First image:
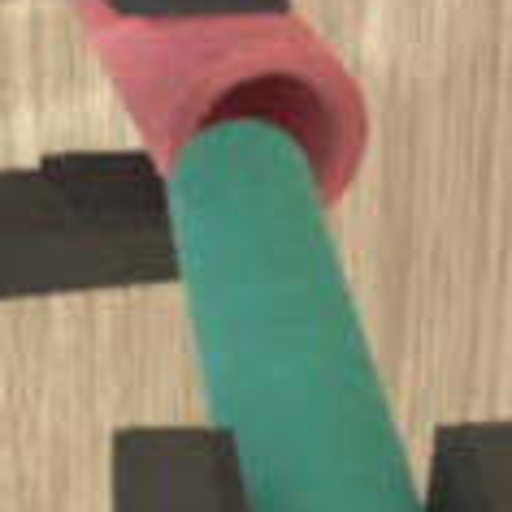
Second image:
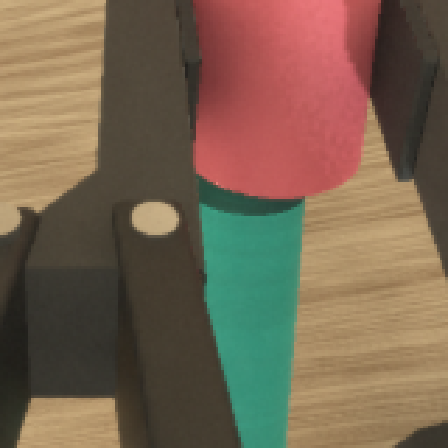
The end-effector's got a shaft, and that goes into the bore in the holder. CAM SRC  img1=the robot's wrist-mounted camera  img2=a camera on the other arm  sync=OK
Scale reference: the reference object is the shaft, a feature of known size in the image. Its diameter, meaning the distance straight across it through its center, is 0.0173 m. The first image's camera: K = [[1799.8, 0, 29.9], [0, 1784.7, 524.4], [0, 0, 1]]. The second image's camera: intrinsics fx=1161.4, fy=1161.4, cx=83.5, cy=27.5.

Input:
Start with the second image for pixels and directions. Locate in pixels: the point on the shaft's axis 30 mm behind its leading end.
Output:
(234, 369)
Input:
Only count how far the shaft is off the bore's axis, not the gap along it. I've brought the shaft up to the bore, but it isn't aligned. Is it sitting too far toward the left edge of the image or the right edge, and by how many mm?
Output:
The left edge, 3 mm
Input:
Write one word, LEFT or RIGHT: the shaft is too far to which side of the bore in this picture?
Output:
LEFT
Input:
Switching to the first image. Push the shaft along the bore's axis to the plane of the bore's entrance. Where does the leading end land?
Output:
(230, 174)
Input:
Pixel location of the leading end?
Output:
(238, 187)
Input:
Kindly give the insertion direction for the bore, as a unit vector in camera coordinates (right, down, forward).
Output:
[-0.16, -0.57, 0.81]
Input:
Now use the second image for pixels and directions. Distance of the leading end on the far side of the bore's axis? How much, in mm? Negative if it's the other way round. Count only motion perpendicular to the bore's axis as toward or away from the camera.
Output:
-5
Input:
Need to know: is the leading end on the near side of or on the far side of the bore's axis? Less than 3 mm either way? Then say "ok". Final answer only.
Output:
near side
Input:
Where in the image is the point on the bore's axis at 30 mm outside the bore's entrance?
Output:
(257, 312)
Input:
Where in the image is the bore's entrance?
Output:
(269, 148)
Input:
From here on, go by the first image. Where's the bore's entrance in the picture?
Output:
(267, 146)
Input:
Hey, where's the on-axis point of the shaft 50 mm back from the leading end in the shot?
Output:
(292, 399)
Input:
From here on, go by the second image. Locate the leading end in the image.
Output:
(244, 188)
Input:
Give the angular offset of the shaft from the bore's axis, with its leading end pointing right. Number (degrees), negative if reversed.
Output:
0
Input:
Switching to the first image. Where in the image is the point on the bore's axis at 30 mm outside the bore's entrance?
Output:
(340, 254)
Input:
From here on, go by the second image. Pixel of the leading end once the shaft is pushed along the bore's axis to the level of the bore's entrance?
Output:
(246, 164)
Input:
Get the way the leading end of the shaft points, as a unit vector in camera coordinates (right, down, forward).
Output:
[0.01, -0.95, -0.30]
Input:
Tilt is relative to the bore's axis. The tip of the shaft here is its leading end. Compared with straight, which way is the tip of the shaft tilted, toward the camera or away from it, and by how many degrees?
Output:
Away from the camera, 9°
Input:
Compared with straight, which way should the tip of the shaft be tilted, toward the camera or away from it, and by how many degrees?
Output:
Toward the camera, 9°
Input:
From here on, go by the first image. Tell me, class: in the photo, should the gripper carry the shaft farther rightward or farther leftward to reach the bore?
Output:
It should carry it farther rightward.
